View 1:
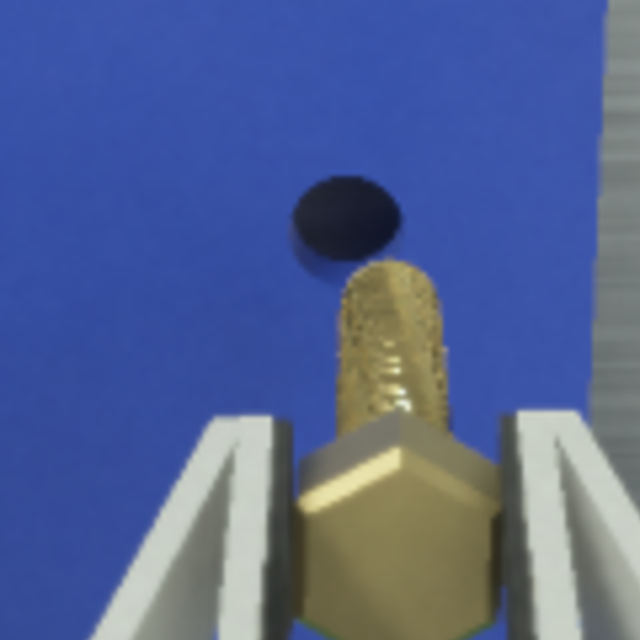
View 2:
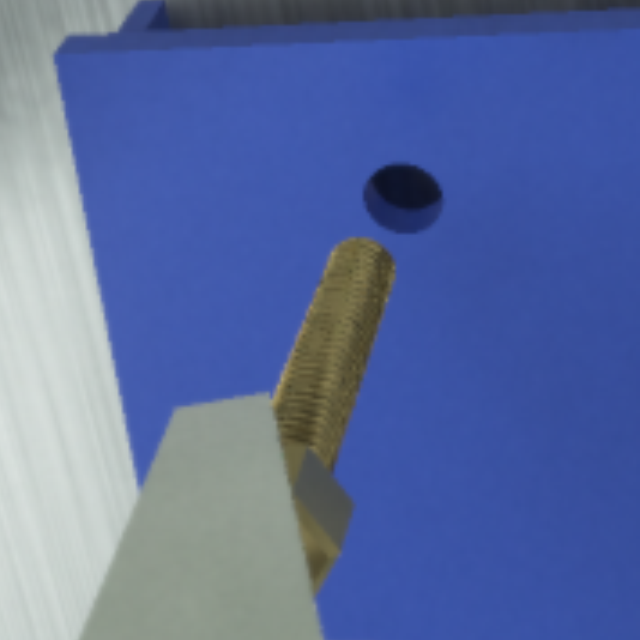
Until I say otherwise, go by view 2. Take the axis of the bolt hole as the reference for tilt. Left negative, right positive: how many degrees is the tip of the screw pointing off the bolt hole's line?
3°
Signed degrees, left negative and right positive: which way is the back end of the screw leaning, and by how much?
-3°
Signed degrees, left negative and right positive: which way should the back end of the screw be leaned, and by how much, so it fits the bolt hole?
+3°
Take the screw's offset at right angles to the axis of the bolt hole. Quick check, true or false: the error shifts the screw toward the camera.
True
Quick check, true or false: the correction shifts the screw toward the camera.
False
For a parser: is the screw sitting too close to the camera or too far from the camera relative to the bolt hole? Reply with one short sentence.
It is too close to the camera.
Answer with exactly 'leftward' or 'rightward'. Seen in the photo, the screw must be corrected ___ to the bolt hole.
rightward
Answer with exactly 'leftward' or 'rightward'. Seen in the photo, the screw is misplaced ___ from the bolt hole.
leftward
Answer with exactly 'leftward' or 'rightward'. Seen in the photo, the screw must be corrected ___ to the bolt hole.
rightward
